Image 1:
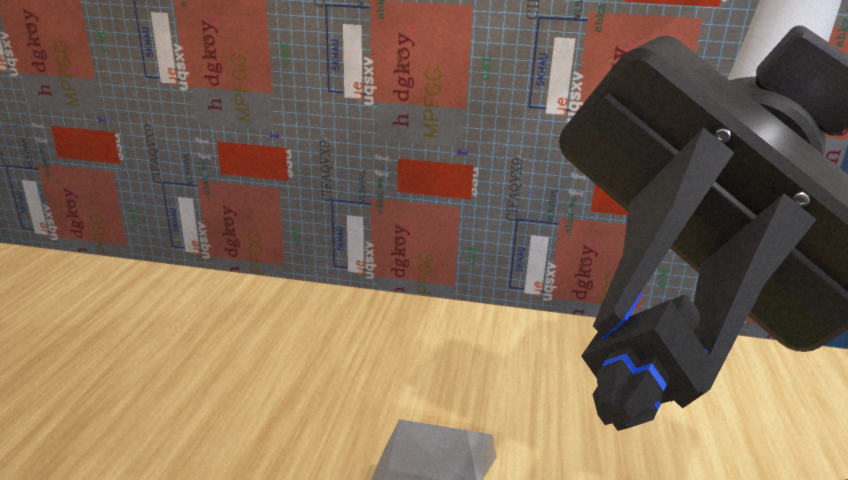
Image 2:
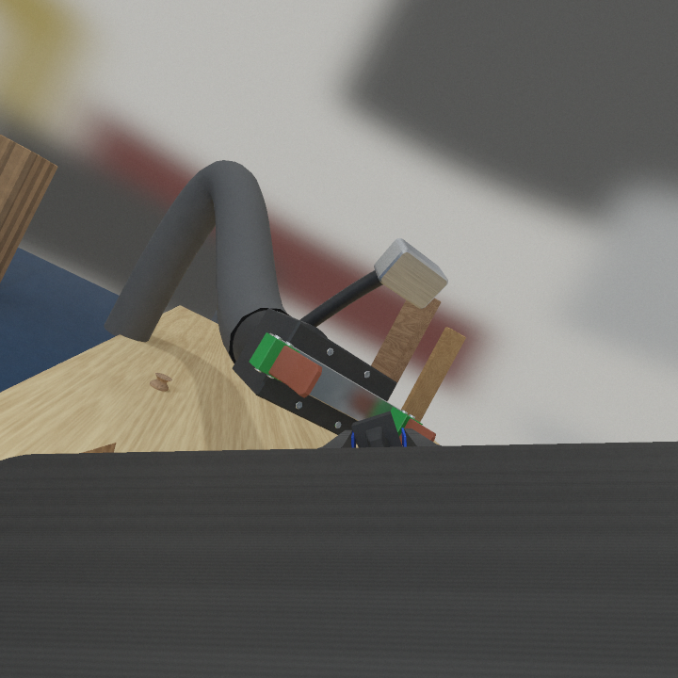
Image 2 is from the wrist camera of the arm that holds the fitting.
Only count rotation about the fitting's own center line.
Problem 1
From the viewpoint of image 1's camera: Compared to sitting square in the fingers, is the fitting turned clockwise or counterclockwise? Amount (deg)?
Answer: Clockwise, 16 deg

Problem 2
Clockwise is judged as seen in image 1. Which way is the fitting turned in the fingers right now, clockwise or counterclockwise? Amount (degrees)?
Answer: Clockwise, 16 deg

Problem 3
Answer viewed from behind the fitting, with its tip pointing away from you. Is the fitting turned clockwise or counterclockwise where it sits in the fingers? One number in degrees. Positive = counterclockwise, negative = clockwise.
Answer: 16
